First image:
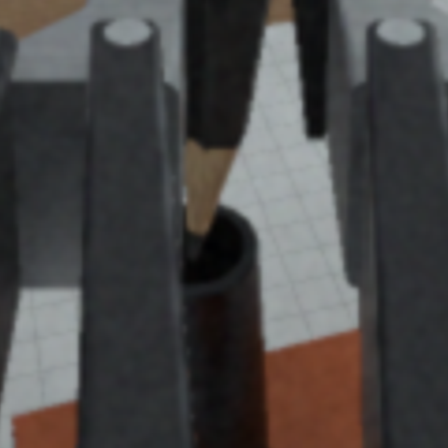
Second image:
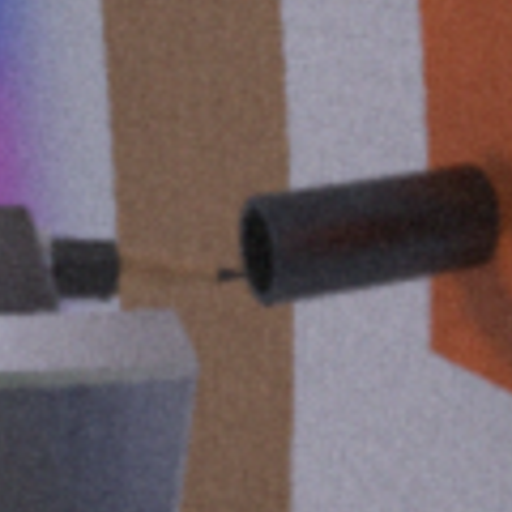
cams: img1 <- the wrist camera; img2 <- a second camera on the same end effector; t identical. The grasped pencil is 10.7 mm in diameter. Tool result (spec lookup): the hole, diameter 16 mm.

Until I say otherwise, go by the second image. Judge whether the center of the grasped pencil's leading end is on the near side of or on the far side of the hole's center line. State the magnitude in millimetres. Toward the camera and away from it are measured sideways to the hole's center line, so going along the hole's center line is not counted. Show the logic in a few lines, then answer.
The second image: leading end at [245, 275], hole at [258, 251]
The first image: leading end at [192, 257], hole at [195, 246]
Let g be the gap along the axis, d the offset away from the second image's camera, and s the offset downward in the second image
s ≈ 3.9 mm
In the second image it looks 2.7 mm out along the axis: 0.93 g + 0.36 d = 2.7
In the first image it looks -0.6 mm across the axis (right is positive): -0.43 d - 0.9 s = -0.6
Solving: g = 5.5 mm, d = -6.8 mm
Answer: Near side, 6.8 mm
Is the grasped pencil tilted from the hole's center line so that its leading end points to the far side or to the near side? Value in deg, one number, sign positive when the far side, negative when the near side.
5
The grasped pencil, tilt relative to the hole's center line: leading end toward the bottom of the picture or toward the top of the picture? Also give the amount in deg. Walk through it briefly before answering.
Leading end at [245, 275]
30 mm back along its center line: [82, 269]
If it were straight, that would be at [79, 299]
The difference has a component of 28.8 px toward the top of the picture
At about 5.97 px/mm, that's 28.8 / 5.97 = 4.8 mm
Its back end leans asin(4.8 / 30) = 9° that way, so its leading end points toward the bottom of the picture
Answer: Down, 9°
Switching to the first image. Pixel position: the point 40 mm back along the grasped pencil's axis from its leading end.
[228, 42]
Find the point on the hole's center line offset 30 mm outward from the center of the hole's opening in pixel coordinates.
[184, 93]
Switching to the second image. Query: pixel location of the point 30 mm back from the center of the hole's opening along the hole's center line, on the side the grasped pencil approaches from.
[99, 273]
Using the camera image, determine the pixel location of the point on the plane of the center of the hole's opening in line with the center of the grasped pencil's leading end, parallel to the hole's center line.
[275, 270]
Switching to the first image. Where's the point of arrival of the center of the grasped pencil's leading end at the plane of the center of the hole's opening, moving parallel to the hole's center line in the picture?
[194, 285]
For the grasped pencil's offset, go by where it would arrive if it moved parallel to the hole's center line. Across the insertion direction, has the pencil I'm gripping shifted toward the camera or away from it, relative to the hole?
It has shifted toward the camera.
